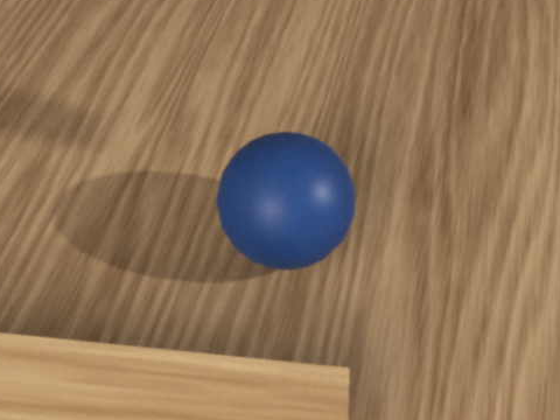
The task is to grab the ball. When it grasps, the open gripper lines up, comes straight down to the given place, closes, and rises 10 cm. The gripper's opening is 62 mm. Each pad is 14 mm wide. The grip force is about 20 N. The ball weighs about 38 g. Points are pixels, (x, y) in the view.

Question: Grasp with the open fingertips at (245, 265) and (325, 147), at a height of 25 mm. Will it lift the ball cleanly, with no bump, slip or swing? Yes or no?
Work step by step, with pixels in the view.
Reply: Way in: clear.
The fingers overlap it by 24 mm from their tips.
Width at the pads: 49 mm
Once gripped, the pads press on it head-on.
Weight: about 38 g
Center of mass: (285, 200), 1 mm horizontally from the middle of where it's gripped
The pads can hold that.
Answer: Yes
